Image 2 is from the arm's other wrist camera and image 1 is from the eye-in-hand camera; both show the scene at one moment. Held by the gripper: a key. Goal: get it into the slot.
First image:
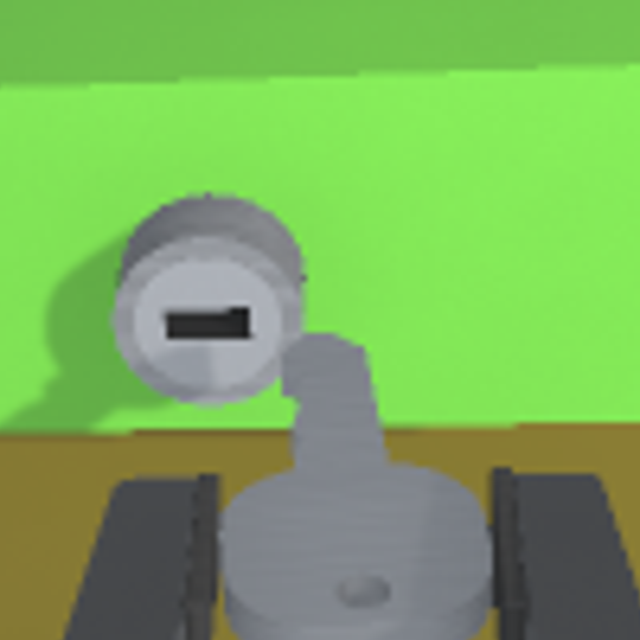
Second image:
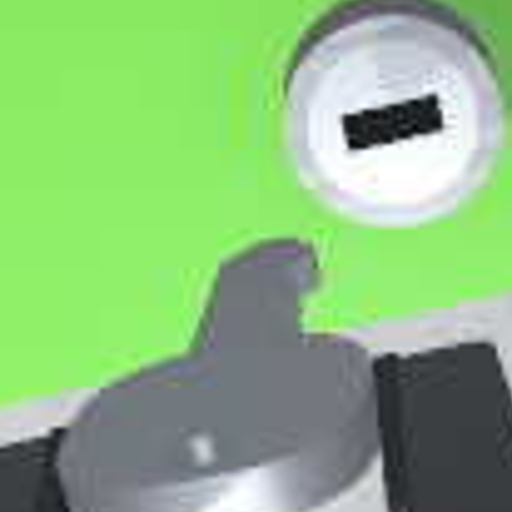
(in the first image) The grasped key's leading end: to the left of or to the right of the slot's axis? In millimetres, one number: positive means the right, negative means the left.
10

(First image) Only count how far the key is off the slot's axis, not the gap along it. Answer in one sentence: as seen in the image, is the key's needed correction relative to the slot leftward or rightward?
Its needed correction is leftward.

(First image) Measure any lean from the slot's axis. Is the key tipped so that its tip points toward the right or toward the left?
Its tip points toward the left.

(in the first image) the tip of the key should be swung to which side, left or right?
right

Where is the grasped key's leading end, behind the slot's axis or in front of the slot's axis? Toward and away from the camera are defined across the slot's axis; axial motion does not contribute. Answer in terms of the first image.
In front
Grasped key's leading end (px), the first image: (317,347)
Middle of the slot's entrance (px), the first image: (207,324)
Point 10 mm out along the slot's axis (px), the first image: (201,384)
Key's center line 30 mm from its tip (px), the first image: (353,558)
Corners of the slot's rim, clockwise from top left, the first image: (163,309), (250,307), (251,338), (166,340)
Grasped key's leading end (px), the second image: (279,255)
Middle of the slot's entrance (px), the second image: (392,123)
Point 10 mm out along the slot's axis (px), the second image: (396,162)
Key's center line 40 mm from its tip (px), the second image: (199,505)
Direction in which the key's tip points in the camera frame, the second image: [0.14, -0.38, 0.91]
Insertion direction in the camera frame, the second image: [0.04, -0.35, 0.94]
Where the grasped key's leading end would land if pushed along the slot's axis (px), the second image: (281,205)
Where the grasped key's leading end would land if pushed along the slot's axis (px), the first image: (319,276)

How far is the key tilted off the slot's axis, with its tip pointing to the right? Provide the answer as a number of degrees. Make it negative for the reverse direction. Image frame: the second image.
6
